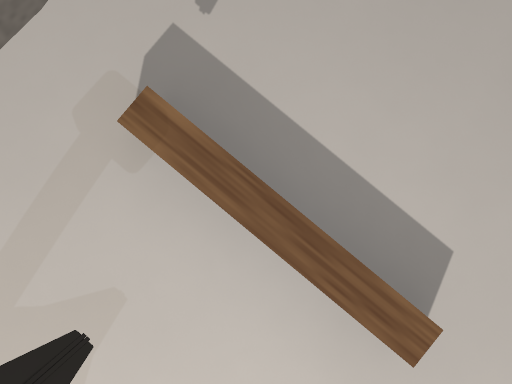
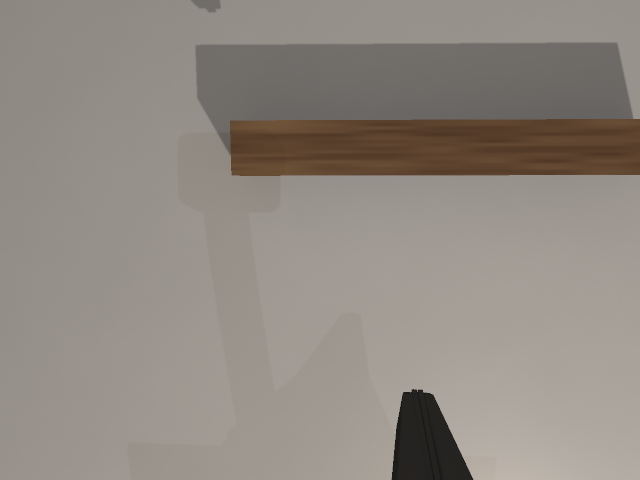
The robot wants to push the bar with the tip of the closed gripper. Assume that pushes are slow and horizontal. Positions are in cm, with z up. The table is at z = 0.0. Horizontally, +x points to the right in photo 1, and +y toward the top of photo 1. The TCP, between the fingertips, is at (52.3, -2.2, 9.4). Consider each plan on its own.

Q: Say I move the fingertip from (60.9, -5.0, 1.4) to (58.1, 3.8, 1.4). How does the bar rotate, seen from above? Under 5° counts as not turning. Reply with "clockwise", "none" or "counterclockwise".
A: none

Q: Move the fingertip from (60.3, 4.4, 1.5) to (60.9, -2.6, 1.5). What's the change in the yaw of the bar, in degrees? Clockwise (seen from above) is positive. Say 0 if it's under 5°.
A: 20

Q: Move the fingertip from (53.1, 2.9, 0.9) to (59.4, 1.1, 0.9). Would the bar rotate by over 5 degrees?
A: No

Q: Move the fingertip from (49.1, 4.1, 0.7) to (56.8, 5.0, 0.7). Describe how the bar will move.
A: It slides, and turns clockwise by about 20° (seen from above).

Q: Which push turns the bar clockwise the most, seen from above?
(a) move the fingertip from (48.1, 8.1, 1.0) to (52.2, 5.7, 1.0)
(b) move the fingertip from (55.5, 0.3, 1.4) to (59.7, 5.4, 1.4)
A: (b)
